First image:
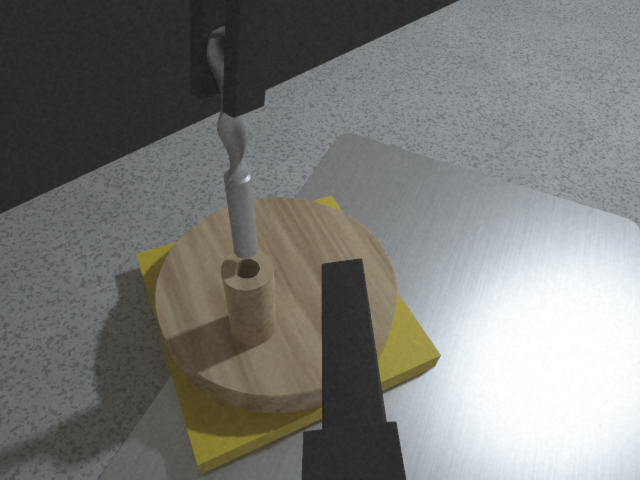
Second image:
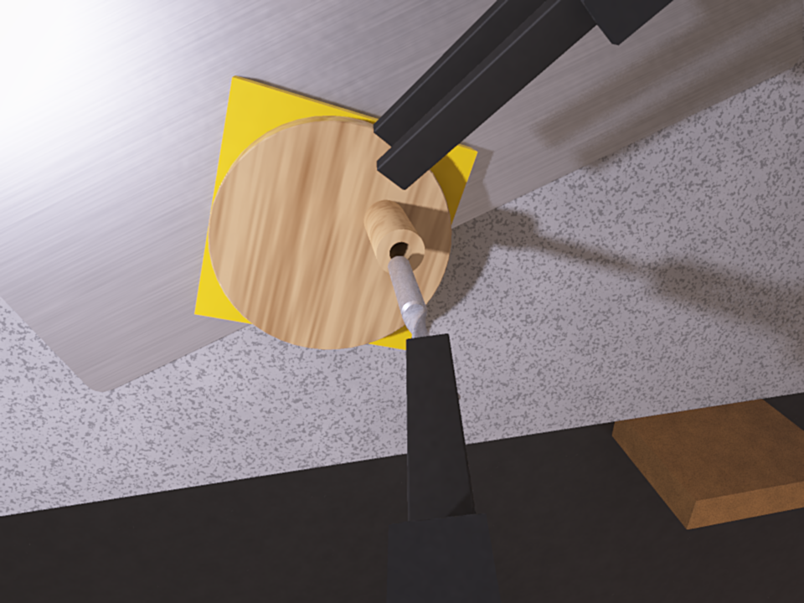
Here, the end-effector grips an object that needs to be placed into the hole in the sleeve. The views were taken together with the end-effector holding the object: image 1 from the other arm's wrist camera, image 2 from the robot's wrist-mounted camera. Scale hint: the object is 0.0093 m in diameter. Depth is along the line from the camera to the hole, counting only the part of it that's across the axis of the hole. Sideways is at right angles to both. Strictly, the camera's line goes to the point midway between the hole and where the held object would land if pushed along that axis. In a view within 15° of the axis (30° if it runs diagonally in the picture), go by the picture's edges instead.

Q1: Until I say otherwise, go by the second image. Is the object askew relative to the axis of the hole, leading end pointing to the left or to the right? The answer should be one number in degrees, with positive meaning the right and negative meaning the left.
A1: 3

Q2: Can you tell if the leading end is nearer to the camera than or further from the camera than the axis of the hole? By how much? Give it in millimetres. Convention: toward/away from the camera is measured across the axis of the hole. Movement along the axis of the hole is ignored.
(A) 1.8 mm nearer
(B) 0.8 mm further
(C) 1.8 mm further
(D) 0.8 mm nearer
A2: C

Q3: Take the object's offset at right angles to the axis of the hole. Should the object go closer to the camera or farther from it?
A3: Closer

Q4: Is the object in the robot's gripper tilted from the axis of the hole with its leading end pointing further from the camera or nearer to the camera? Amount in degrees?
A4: 2° nearer

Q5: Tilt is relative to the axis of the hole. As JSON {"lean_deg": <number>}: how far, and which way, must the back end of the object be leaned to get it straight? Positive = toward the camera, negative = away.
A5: {"lean_deg": 2}
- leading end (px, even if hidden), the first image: (246, 251)
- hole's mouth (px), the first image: (247, 268)
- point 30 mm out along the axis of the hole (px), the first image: (241, 217)
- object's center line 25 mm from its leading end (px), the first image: (240, 204)
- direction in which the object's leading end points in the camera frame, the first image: [-0.03, 0.69, 0.72]
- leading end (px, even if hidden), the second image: (398, 265)
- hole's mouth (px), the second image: (400, 252)
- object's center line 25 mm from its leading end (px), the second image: (408, 294)
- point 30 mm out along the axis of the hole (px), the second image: (415, 281)
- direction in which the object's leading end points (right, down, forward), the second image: [-0.15, -0.50, 0.85]
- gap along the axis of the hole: 6.5 mm
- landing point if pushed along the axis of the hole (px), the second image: (395, 259)
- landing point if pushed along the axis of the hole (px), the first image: (247, 261)

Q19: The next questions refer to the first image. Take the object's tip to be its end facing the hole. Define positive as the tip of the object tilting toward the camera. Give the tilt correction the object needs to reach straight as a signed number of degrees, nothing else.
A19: -3

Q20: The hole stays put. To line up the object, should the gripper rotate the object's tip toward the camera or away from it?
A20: Rotate the tip 3° away from the camera.
